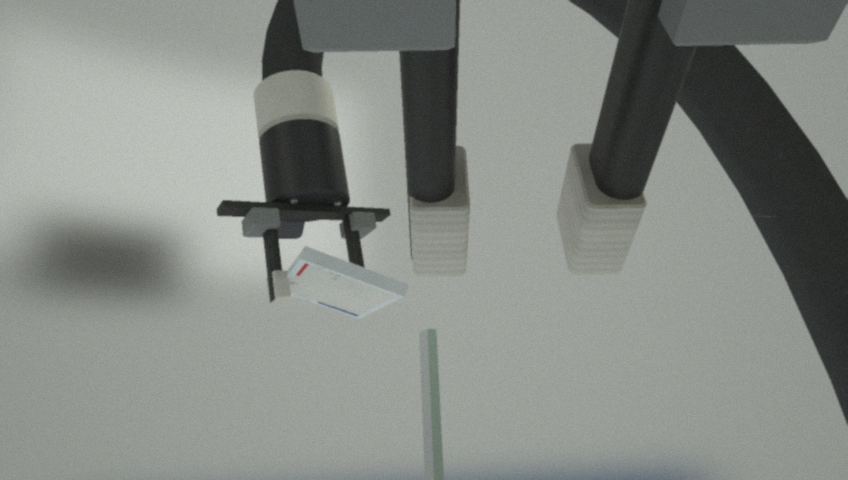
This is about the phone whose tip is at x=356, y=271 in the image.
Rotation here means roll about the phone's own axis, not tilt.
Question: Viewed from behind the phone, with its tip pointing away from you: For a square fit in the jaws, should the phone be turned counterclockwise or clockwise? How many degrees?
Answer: Clockwise, 24.3°
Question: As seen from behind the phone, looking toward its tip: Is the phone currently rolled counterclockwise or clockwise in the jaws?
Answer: Counterclockwise
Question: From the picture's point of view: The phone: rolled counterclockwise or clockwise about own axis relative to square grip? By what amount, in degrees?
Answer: Clockwise, 24.3°
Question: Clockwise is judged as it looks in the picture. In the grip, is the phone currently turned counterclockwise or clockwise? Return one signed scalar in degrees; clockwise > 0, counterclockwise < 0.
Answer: +24.3
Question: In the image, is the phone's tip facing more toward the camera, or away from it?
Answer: Toward
